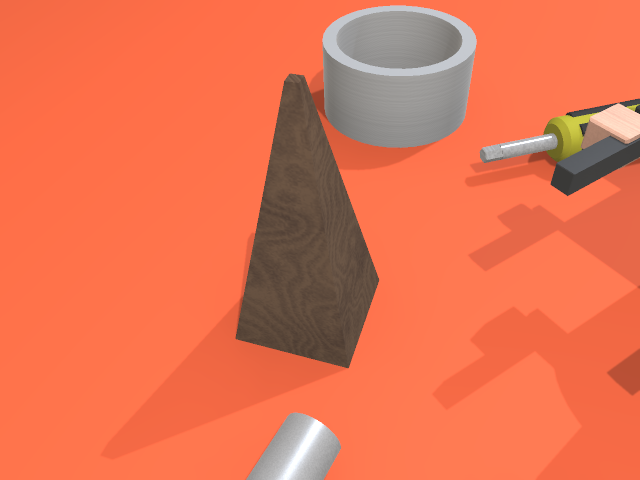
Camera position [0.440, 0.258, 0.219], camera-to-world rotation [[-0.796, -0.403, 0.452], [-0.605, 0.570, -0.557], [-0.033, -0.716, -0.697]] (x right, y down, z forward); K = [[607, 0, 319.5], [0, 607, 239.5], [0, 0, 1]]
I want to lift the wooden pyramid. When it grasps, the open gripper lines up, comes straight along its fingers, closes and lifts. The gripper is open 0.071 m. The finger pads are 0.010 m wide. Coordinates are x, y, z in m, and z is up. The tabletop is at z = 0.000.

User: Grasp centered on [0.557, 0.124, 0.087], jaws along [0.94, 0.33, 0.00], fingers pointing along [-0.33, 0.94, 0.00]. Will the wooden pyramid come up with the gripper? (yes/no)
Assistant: yes
